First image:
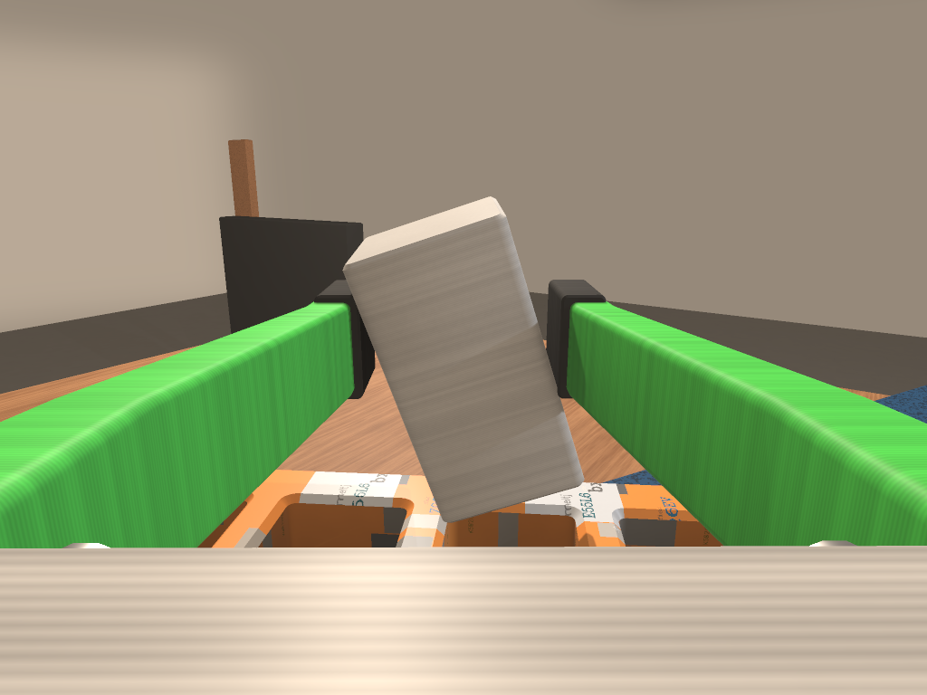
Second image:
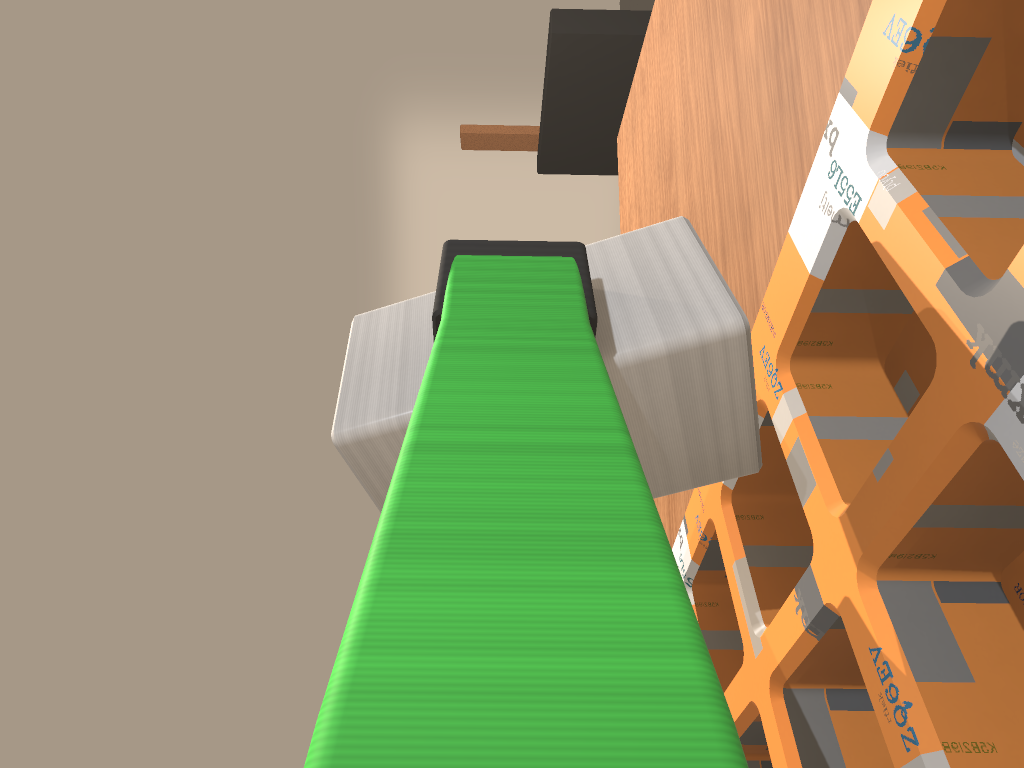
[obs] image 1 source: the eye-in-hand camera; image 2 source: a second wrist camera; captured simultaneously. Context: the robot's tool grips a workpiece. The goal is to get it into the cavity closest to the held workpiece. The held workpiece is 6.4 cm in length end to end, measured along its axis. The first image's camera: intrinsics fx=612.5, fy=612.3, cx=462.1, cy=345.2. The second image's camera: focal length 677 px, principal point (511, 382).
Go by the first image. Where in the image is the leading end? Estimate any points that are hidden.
(508, 467)
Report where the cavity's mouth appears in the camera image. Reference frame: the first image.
(510, 542)
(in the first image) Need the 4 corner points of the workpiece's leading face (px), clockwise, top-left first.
(447, 453), (559, 420), (582, 485), (447, 524)
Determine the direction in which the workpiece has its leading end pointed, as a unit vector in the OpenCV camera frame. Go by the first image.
[0.31, 0.89, 0.33]
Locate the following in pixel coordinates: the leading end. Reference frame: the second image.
(724, 340)
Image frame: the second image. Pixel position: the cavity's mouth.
(837, 363)
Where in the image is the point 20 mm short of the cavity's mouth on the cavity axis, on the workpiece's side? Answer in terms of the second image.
(717, 361)
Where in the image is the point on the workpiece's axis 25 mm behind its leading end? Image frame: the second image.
(583, 379)
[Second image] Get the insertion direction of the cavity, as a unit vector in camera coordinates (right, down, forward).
[1.00, 0.01, 0.01]
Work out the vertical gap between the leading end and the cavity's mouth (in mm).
17.2
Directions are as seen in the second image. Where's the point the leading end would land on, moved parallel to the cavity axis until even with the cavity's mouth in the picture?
(823, 342)
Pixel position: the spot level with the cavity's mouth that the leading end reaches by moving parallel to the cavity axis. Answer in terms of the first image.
(506, 528)
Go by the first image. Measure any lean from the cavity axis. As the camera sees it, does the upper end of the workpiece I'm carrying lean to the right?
No
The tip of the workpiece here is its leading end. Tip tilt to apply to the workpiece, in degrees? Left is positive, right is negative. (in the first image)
+18°
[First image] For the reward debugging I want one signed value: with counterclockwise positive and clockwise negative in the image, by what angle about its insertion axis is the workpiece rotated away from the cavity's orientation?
5°
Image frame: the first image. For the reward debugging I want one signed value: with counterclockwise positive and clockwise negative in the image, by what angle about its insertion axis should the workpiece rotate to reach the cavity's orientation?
-5°
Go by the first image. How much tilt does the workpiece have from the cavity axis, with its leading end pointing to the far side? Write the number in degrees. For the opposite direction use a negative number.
6
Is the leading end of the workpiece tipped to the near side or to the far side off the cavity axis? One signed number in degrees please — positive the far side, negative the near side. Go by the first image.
6
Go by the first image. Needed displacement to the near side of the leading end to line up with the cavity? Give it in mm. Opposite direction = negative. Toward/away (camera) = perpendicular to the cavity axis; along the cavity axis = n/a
6.4
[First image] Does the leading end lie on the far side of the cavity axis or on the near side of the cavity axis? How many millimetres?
6.4 mm to the far side
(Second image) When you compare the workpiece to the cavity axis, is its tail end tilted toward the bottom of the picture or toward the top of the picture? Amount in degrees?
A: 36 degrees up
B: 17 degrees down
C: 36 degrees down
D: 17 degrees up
B
